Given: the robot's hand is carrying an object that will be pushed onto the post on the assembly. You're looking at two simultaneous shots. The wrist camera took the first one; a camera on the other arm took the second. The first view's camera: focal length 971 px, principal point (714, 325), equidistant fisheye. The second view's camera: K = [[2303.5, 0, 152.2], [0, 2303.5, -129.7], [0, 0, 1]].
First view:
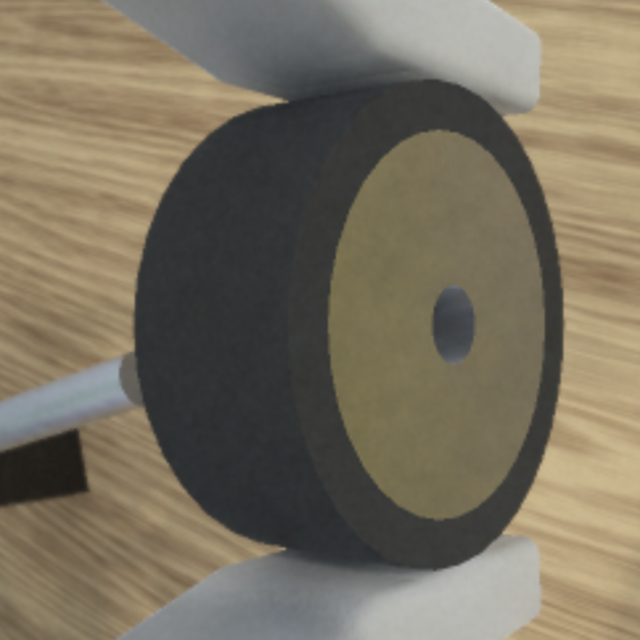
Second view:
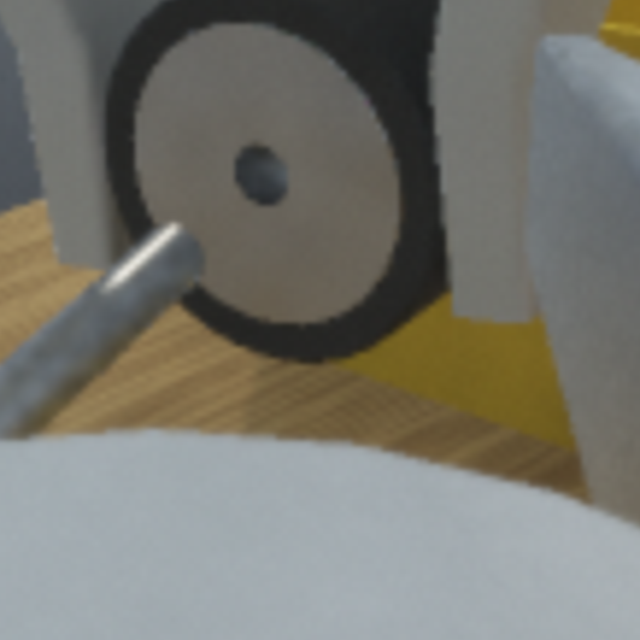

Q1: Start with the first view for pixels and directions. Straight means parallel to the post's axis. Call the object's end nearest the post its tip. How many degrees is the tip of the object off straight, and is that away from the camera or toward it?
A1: 4°, away from the camera

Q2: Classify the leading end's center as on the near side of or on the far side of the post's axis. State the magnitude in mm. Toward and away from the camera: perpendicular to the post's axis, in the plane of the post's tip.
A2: 0.0 mm

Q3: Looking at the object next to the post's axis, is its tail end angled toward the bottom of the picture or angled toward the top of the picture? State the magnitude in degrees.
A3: down, 13 degrees

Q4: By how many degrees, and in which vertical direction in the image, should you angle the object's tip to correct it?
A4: 13° down
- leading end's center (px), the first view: (298, 324)
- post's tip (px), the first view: (140, 378)
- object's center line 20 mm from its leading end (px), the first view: (451, 324)
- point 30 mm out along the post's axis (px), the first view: (312, 322)
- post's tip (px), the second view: (173, 257)
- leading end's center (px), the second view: (261, 175)
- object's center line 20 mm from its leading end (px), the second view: (348, 123)
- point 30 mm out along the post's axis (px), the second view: (268, 170)
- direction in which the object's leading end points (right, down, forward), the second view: [-0.57, 0.21, -0.79]
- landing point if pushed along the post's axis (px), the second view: (171, 257)
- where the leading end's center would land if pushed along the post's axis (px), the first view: (140, 377)
